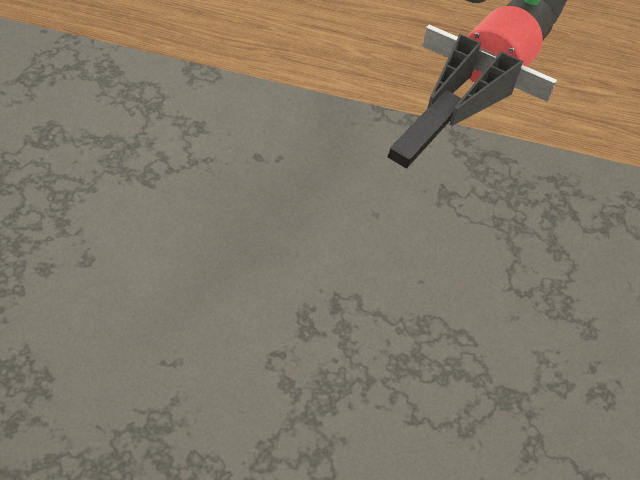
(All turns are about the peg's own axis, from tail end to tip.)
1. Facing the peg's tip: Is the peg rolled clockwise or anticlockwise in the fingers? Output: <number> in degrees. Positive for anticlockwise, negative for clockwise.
-6.0
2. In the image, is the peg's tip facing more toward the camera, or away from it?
toward
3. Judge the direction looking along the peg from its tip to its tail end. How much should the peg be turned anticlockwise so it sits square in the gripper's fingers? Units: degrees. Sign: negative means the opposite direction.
+6.0
